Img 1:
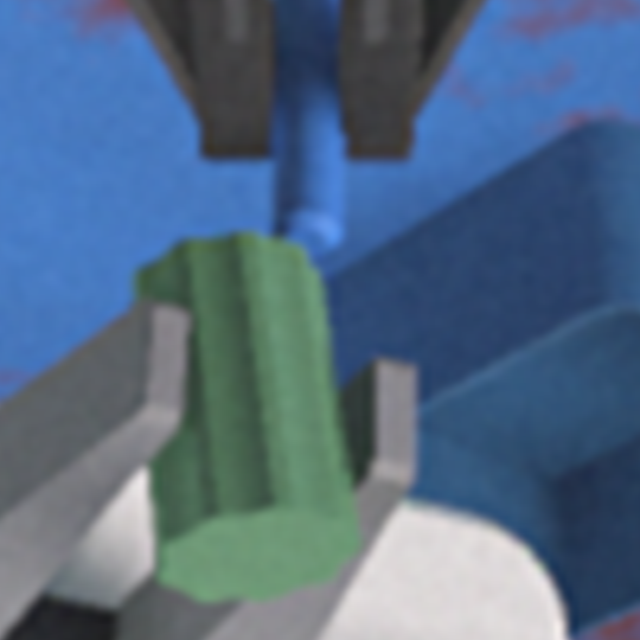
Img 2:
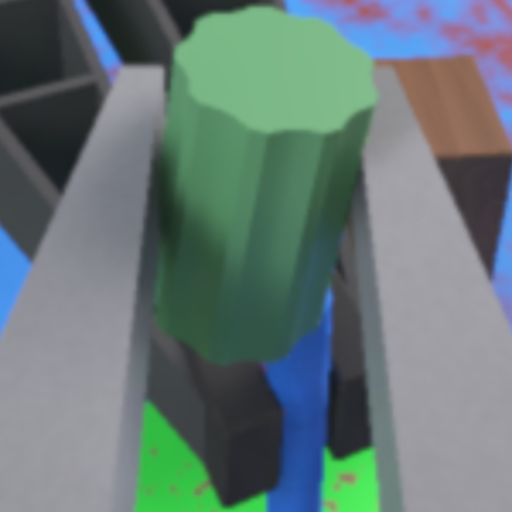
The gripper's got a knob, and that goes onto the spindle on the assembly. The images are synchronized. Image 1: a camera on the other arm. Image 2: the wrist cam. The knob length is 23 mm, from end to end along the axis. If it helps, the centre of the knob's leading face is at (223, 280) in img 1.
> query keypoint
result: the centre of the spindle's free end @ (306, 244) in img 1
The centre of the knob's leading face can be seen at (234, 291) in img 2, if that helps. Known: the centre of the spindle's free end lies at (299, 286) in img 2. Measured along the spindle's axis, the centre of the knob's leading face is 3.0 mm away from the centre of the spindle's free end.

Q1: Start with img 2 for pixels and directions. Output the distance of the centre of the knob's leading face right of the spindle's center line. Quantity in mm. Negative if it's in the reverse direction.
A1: -5.4

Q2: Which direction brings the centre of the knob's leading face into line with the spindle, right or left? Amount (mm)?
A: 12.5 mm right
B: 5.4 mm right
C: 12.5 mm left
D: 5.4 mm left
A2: B

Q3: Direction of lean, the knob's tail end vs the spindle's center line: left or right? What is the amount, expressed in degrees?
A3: right, 8°

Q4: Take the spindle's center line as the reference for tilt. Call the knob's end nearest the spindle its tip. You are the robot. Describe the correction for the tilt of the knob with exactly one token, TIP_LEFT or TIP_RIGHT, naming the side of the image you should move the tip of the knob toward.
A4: TIP_RIGHT

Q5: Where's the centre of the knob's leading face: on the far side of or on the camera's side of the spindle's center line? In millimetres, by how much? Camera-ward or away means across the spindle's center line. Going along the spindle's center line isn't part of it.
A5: camera's side, 3.3 mm

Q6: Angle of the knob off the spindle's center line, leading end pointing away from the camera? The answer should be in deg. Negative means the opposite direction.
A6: 1
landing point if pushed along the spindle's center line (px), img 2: (234, 317)
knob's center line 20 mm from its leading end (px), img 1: (253, 519)
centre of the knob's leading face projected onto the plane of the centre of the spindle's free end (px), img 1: (224, 249)
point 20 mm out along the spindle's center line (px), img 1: (306, 470)

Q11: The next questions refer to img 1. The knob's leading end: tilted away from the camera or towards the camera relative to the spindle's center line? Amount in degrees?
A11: towards, 4°
